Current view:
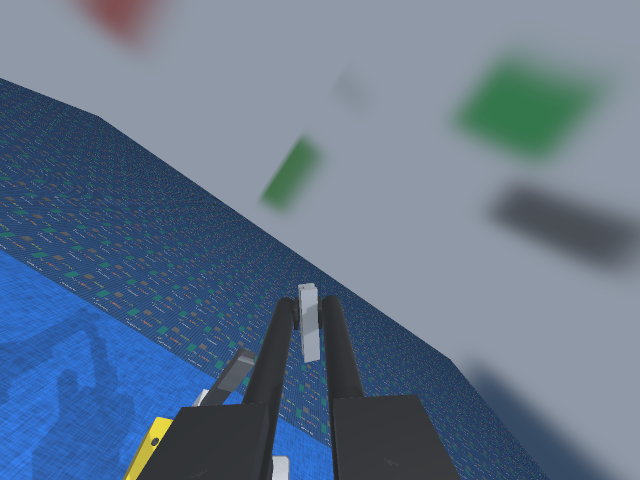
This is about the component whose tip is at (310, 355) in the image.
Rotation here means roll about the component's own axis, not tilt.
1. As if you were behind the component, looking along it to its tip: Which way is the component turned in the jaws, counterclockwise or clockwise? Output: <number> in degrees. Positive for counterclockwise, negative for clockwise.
14
